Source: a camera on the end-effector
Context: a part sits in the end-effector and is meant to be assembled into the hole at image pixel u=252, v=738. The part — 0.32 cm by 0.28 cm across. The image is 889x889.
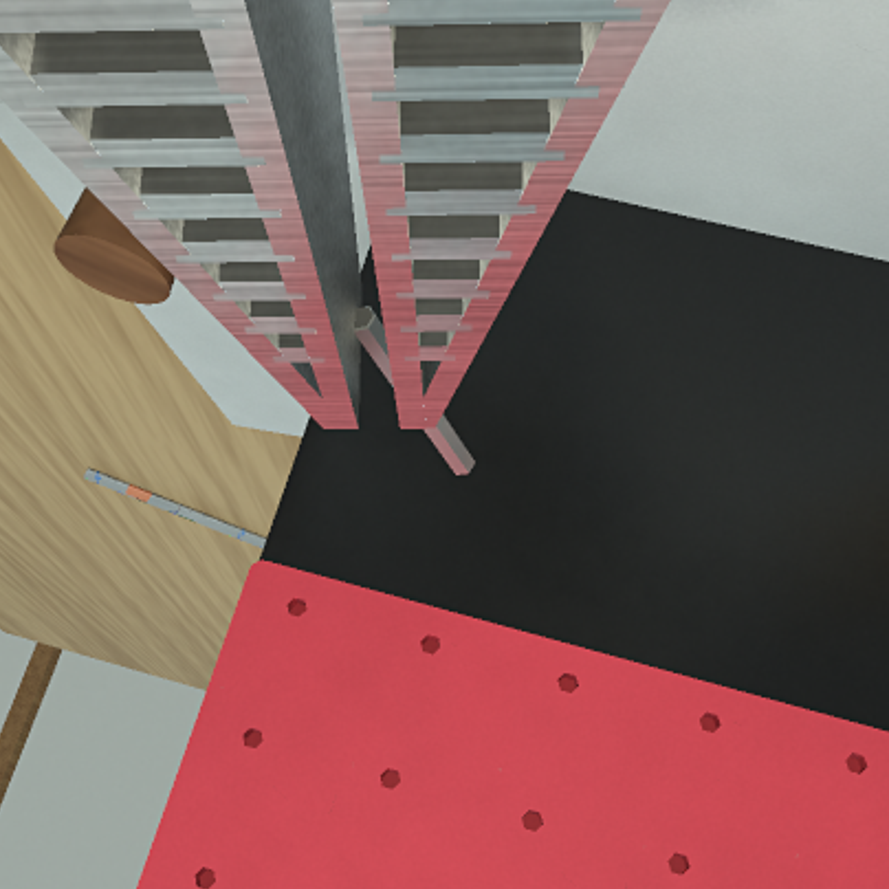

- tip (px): [463, 464]
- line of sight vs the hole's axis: 14°
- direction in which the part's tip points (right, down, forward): [0.35, 0.41, 0.84]
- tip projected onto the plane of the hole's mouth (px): [464, 634]
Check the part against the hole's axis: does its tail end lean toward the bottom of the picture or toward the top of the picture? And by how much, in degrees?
6° up
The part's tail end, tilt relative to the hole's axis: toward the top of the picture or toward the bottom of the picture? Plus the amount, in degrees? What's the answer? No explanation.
6° up
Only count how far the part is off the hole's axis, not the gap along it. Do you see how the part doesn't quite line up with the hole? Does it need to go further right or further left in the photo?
It needs to go further left.
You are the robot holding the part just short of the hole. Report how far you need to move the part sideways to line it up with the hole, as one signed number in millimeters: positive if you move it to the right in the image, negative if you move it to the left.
-38 mm
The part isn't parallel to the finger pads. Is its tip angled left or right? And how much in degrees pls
18° right
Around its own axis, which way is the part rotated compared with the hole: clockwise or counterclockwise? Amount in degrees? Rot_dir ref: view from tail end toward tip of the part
Unclear from this view: somewhere between 10° counterclockwise and 39° counterclockwise. I'd look again from closer, or from another side.
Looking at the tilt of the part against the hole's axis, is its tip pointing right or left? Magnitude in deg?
18° right
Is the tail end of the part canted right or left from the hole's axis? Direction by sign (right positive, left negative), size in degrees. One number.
-18
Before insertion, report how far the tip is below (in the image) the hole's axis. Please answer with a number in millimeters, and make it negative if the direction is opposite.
-19
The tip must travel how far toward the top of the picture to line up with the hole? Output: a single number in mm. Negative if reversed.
-19
